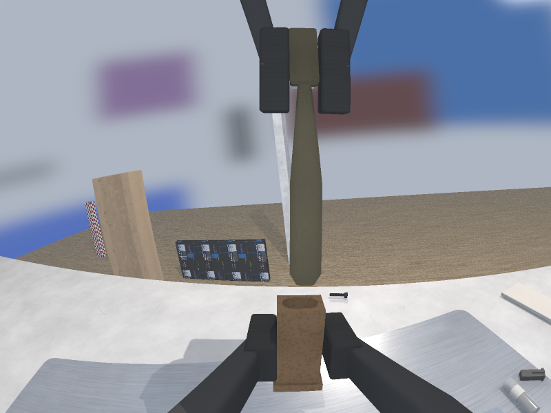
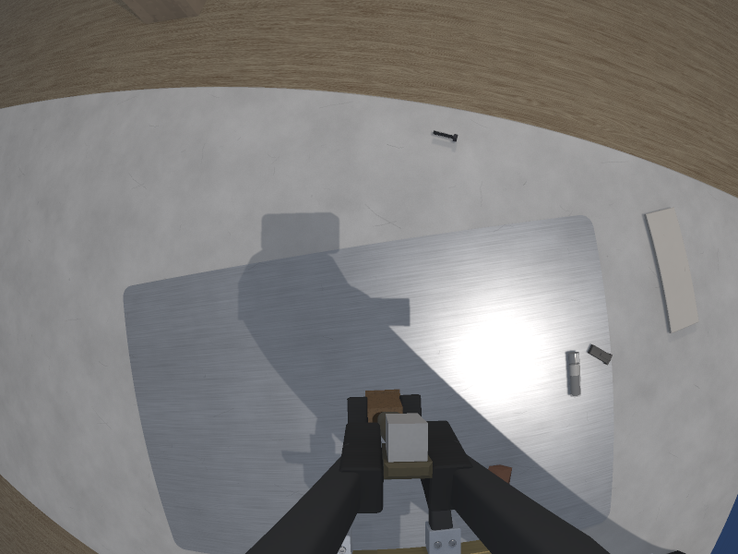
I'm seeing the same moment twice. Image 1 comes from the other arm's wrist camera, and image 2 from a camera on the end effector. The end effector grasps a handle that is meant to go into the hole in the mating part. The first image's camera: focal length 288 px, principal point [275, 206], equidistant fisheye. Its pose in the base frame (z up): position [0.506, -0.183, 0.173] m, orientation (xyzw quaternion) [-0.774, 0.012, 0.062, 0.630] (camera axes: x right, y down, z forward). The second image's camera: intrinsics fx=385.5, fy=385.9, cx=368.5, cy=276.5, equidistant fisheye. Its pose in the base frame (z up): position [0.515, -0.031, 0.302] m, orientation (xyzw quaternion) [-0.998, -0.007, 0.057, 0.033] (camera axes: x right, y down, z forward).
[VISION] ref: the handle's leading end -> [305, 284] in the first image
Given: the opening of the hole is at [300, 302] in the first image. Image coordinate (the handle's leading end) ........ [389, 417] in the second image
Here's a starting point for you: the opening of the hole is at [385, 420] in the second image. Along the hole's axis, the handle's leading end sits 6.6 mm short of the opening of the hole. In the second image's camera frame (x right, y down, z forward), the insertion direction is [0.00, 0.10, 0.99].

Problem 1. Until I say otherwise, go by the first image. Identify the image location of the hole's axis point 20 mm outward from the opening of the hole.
[301, 252]

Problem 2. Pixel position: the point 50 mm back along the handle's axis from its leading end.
[305, 148]

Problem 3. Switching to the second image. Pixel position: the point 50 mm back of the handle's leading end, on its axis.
[395, 435]

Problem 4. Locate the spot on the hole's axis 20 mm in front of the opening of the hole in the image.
[387, 431]

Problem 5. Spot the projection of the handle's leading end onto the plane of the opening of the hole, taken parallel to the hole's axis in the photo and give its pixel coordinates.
[389, 414]

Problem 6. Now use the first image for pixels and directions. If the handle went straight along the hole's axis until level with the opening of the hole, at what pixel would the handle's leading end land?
[304, 299]

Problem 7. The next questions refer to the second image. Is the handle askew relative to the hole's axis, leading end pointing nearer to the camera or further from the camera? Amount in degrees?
Further, 7.9°

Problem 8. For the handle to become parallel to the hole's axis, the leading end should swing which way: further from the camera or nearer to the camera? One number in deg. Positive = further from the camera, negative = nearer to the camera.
-7.9

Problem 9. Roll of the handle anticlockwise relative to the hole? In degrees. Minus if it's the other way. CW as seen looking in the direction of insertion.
-2.5

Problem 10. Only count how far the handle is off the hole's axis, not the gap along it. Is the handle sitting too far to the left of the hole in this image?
No

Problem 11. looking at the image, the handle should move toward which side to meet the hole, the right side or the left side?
the left side

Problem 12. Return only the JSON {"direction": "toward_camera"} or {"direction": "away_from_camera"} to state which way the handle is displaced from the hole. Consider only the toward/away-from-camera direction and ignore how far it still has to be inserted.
{"direction": "toward_camera"}
